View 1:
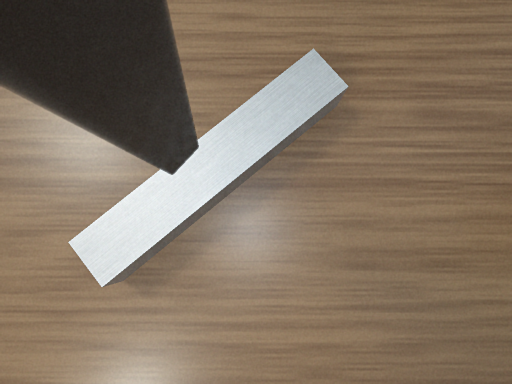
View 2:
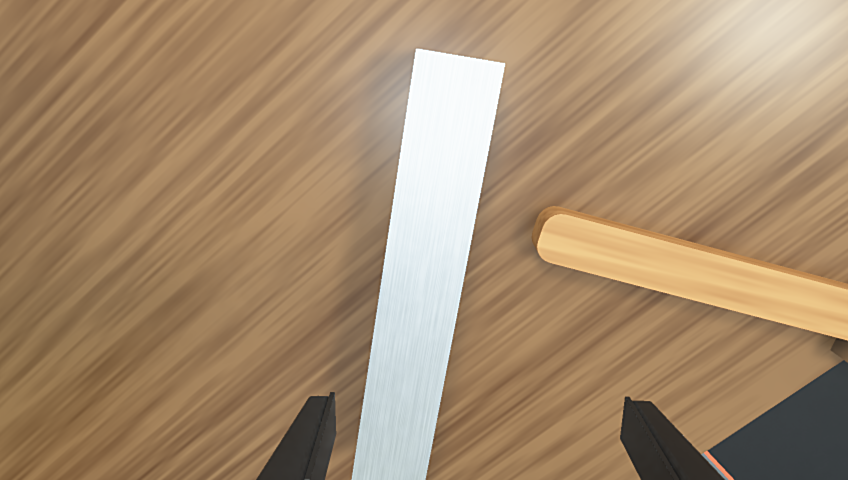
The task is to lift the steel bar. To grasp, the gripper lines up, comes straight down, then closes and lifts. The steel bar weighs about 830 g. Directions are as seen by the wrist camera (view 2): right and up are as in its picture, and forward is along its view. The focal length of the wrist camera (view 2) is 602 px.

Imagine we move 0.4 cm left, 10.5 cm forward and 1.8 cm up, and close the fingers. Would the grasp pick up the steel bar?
Yes.

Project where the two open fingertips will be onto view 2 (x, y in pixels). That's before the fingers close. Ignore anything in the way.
[367, 278] and [513, 280]

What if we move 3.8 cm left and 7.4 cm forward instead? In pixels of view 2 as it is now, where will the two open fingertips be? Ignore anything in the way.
[246, 343] and [417, 345]

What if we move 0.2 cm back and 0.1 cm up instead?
[334, 410] and [625, 415]
